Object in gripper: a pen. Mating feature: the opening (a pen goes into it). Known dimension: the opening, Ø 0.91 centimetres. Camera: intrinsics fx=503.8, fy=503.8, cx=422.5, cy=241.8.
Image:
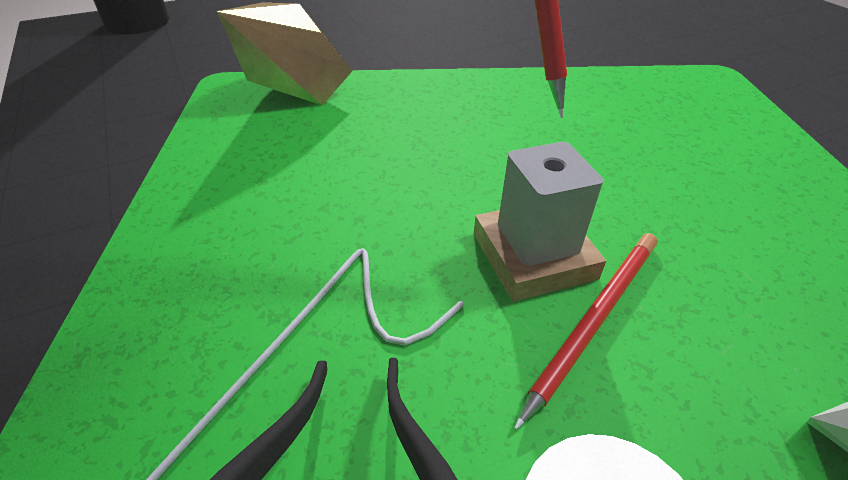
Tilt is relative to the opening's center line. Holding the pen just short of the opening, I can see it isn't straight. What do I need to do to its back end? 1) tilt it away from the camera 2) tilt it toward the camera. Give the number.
2
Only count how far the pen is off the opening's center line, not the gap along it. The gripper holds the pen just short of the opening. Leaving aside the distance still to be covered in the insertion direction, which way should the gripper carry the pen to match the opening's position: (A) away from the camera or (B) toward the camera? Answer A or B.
A
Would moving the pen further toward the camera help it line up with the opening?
No
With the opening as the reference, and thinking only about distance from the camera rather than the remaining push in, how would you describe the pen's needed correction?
Further from the camera
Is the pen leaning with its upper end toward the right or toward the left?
Its upper end is leaning toward the left.
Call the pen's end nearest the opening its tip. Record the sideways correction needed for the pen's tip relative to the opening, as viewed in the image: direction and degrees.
Left, 19.9°
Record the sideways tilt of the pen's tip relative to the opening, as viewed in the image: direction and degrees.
Right, 19.9°
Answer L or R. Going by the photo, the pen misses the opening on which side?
L
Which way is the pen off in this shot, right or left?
It's off to the left.
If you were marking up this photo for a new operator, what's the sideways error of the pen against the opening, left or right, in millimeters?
Left, 1 mm
